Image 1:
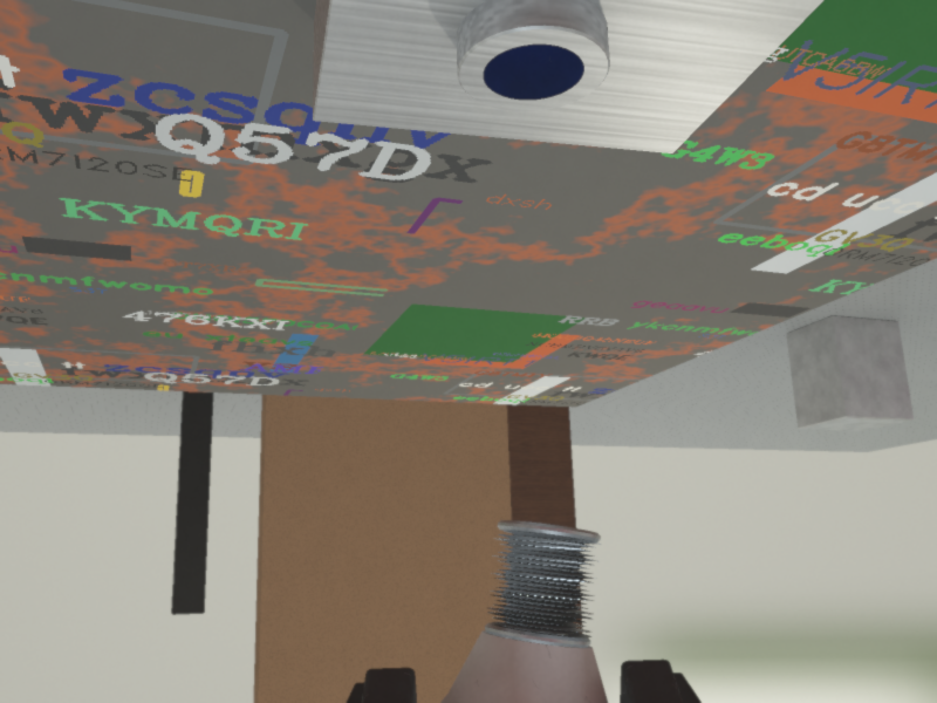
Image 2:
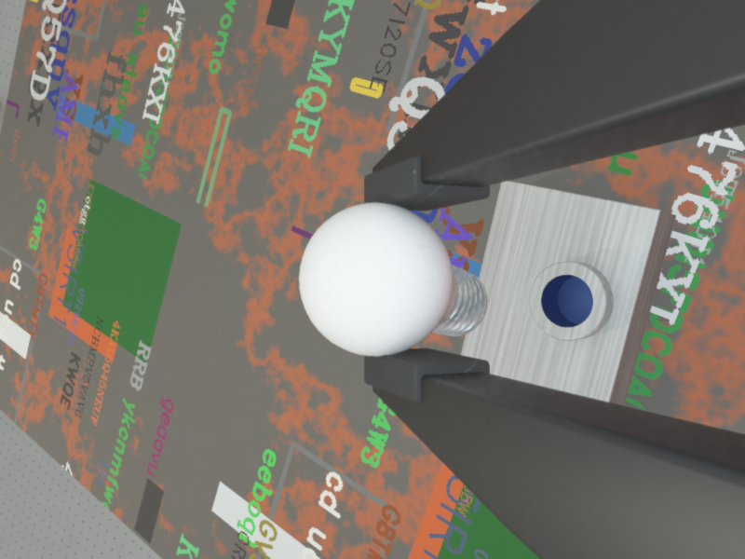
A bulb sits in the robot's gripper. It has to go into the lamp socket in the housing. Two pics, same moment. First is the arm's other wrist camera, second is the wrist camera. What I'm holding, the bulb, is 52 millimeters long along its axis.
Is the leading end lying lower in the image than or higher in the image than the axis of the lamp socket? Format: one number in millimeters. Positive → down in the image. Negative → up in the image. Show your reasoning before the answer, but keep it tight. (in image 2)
Leading end at (458, 303), lamp socket at (566, 301)
Gap along the axis ≈ 80.2 mm
Pushed straight in, it lands at (566, 296)
Its miss has a component of 4.2 px up in the image
Scale that way ≈ 2.91 px/mm
Offset = 4.2 / 2.91 = 1.4 mm
Answer: -1.4

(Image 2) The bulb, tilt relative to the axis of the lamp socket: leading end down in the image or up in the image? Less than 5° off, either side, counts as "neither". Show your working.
Leading end at (458, 303)
50 mm back along its center line: (336, 268)
If it were straight, that would be at (337, 310)
The difference has a component of 42.8 px up in the image
At about 5.21 px/mm, that's 42.8 / 5.21 = 8.2 mm
Its back end leans asin(8.2 / 50) = 9° that way, so its leading end points down in the image
Answer: Down
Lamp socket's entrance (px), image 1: (533, 73)
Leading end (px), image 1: (549, 527)
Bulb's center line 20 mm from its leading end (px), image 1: (534, 659)
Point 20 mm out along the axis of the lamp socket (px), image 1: (539, 175)
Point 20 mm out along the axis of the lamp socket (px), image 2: (545, 302)
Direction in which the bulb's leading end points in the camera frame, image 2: [0.57, 0.16, 0.81]
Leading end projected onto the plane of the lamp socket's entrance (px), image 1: (525, 74)

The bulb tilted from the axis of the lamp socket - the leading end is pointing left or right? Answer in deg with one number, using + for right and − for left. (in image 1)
9

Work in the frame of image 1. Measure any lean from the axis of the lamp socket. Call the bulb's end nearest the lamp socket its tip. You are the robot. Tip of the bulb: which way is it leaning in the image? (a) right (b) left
a
